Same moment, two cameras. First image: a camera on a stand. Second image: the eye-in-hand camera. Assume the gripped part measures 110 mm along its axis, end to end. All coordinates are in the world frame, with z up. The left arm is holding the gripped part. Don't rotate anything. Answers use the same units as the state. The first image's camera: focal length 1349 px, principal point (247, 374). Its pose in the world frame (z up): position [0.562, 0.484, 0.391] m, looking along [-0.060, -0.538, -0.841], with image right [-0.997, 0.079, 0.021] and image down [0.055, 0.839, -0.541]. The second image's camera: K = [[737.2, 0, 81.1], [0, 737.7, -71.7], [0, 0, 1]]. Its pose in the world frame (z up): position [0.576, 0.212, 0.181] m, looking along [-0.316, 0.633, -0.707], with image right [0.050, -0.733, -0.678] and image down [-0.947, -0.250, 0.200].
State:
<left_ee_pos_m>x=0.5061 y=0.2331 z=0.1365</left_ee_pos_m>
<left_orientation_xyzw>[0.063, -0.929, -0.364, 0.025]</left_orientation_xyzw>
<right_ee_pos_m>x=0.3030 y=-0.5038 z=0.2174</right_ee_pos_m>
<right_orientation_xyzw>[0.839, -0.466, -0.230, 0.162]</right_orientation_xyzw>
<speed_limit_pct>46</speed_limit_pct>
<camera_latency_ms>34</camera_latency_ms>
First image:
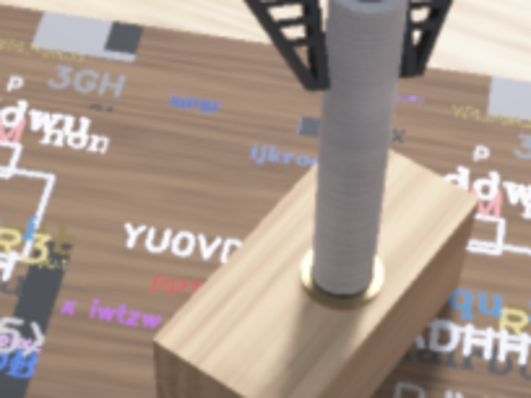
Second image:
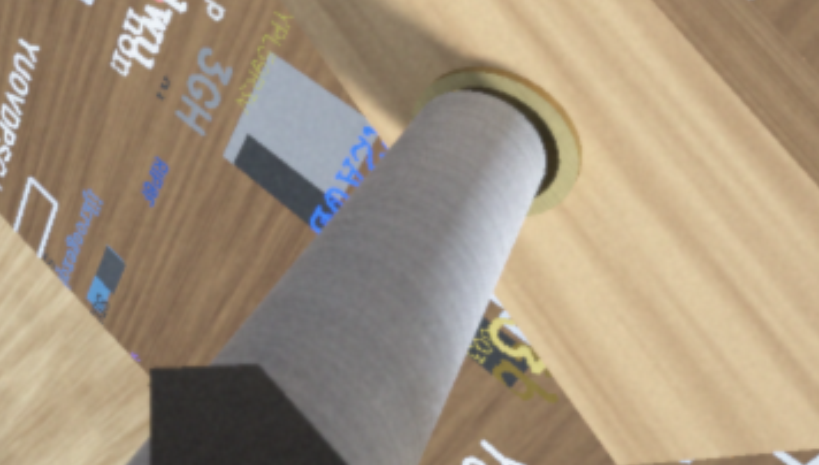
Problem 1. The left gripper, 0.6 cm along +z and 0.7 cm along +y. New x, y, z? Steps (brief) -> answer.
Now at x=0.5061 y=0.2331 z=0.1365
Move by x=0.0000 y=0.0070 z=0.0060
x: 0.5061 + 0.0000 = 0.5061
y: 0.2331 + 0.0070 = 0.2401
z: 0.1365 + 0.0060 = 0.1425
Answer: x=0.5061 y=0.2401 z=0.1425
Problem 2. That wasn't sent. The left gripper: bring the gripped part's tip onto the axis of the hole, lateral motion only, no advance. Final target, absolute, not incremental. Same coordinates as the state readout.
x=0.5059 y=0.2319 z=0.1365
